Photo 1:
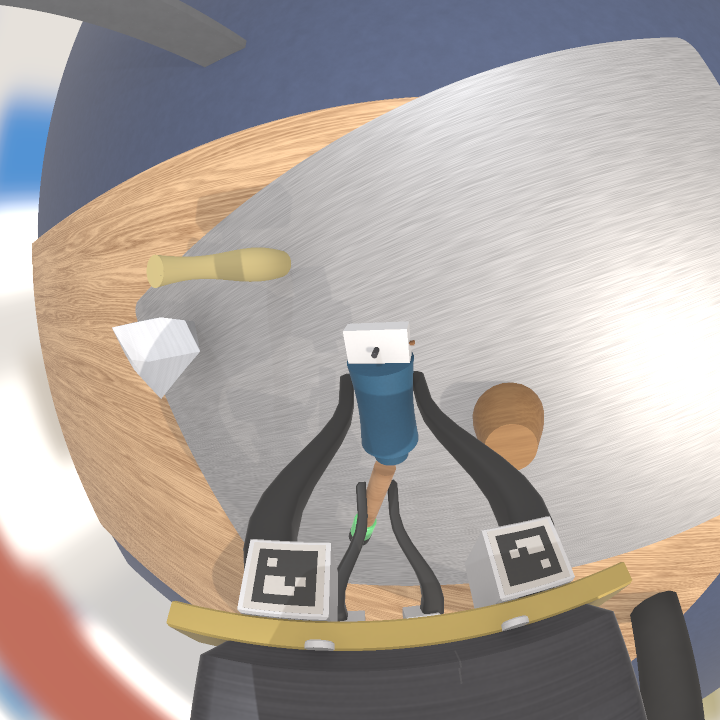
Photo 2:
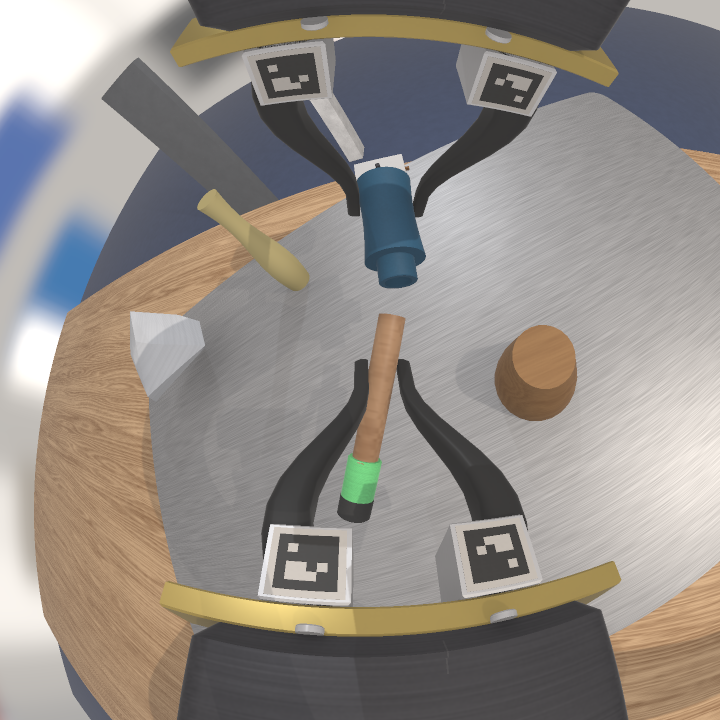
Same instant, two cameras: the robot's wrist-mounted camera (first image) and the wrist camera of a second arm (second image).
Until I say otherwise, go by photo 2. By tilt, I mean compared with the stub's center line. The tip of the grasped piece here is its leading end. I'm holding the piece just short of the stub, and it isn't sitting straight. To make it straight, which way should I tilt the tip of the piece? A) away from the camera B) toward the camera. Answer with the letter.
A
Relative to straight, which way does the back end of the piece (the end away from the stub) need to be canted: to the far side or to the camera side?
Camera side
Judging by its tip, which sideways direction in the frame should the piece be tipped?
Left
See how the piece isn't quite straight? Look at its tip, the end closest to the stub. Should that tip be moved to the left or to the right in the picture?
Left
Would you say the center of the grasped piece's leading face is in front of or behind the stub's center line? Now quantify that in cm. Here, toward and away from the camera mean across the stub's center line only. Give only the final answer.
0.22 cm in front
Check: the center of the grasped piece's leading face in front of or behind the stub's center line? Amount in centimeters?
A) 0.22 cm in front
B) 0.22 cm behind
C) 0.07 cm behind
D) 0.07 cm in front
A
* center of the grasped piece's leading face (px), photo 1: (391, 453)
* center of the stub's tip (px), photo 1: (385, 466)
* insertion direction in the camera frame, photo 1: [-0.15, 0.81, 0.57]
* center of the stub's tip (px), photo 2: (392, 316)
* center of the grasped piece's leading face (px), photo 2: (398, 282)
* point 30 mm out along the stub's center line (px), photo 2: (404, 242)
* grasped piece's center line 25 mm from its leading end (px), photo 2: (389, 225)
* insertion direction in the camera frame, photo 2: [-0.18, 0.98, 0.02]
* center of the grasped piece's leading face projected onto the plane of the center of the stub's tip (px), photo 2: (392, 315)
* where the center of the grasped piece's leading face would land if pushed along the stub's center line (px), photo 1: (385, 470)
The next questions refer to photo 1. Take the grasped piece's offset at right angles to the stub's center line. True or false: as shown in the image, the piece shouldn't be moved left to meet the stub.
False
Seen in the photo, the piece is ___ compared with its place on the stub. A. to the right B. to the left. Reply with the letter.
A
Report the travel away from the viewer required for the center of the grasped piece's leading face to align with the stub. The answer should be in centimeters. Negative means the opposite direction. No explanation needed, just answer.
0.21
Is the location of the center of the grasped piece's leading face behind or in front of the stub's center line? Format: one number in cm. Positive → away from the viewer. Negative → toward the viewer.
-0.21
